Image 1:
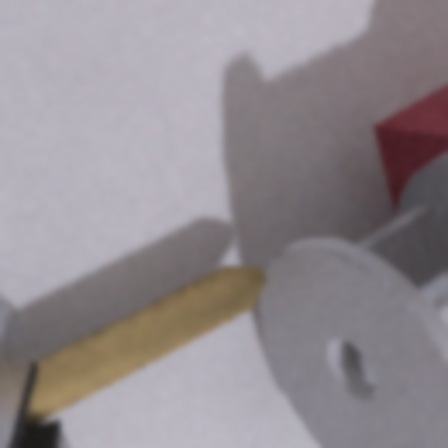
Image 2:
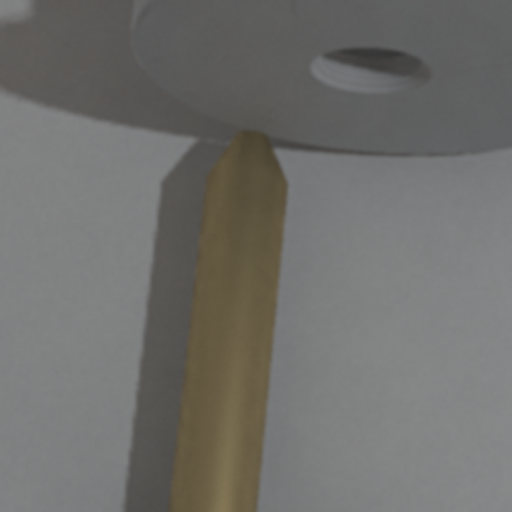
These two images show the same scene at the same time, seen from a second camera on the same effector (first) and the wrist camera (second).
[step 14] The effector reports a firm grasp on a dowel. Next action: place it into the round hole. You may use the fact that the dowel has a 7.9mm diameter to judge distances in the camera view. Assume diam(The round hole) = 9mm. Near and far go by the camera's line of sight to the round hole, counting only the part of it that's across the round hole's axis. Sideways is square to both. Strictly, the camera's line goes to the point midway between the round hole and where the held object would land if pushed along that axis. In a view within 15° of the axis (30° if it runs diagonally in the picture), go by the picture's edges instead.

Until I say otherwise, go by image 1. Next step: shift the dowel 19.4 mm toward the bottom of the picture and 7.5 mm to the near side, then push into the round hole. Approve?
Not yet. Tilt the dowel's rear end 2° toward the bottom of the picture, pivoting on its tip. Then make that move, and slide it straight in.
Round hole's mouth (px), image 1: (351, 370)
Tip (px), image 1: (260, 275)
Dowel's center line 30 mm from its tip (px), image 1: (95, 362)
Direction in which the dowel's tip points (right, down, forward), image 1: [0.78, -0.33, 0.53]
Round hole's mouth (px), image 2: (371, 71)
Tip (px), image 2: (252, 135)
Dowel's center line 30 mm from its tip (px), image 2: (219, 443)
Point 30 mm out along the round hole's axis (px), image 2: (356, 405)
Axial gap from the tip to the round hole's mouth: 0.2 mm
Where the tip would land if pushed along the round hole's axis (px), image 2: (252, 133)
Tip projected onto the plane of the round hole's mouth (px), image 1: (261, 274)
